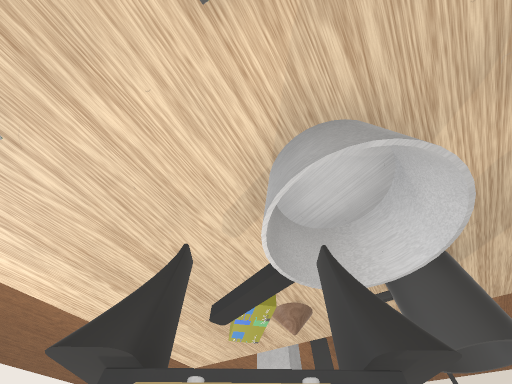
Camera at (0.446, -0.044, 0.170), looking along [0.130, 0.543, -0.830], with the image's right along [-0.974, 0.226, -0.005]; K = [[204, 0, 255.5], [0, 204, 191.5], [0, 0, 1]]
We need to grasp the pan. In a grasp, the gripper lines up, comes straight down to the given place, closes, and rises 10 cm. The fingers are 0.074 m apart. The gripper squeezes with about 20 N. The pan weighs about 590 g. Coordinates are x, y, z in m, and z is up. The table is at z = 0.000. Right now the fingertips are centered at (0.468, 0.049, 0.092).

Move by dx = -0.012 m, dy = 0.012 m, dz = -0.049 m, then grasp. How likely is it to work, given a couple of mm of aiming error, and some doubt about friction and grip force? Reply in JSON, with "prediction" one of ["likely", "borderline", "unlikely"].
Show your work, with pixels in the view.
Open fingertips: (226, 212) and (319, 213)
Their height above the table: 0.043 m
Way in: clear.
The fingers overlap it by 0.026 m from their tips.
Width at the pads: 0.006 m
Once gripped, the pads press on it head-on.
Weight: about 590 g
Center of mass: (333, 204), 0.060 m horizontally from the middle of where it's gripped
The pads can hold that.
Answer: {"prediction": "likely"}

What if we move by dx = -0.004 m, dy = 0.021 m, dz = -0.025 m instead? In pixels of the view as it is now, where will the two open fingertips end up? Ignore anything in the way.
(217, 243) and (317, 244)

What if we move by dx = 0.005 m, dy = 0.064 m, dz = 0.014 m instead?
(216, 330) and (322, 331)
